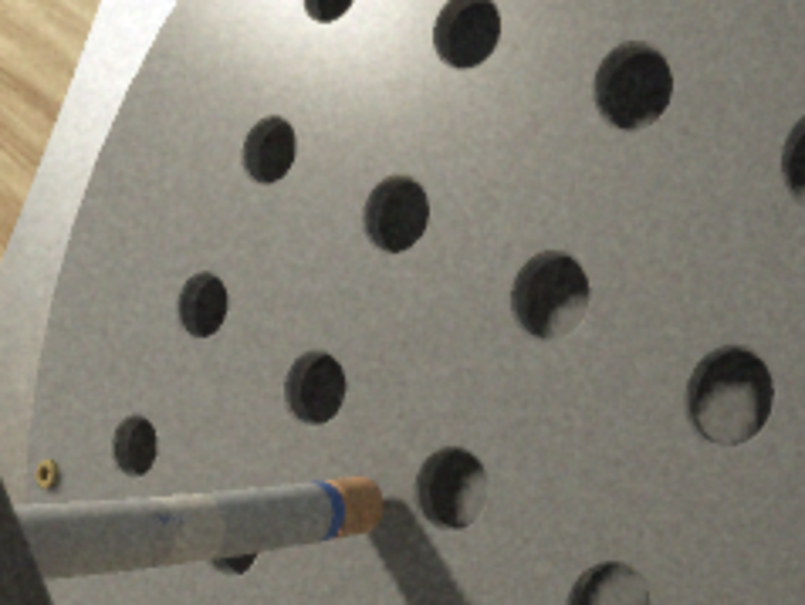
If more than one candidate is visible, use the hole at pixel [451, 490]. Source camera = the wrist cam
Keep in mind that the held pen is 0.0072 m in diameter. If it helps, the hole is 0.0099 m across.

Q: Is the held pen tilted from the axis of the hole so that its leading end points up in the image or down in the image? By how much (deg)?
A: Up, 3°
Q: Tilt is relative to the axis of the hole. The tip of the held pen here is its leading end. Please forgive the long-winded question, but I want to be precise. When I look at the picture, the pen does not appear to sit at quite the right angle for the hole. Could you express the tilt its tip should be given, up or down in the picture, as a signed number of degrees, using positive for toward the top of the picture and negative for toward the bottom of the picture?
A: -3°
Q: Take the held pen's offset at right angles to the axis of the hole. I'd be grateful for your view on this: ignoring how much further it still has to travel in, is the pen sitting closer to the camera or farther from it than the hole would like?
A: farther
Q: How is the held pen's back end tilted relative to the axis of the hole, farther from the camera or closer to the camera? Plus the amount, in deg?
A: Farther, 3°
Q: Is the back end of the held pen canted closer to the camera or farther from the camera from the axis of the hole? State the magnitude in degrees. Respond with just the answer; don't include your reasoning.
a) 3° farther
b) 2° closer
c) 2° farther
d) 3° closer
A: a
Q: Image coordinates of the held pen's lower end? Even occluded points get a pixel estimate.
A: (365,504)
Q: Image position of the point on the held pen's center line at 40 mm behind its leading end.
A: (124,535)
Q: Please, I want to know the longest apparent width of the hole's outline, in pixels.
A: 82 px
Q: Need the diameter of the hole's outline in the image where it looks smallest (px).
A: 69 px
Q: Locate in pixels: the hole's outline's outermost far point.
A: (416,494)
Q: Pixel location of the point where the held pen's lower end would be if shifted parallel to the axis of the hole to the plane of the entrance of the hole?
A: (375,503)
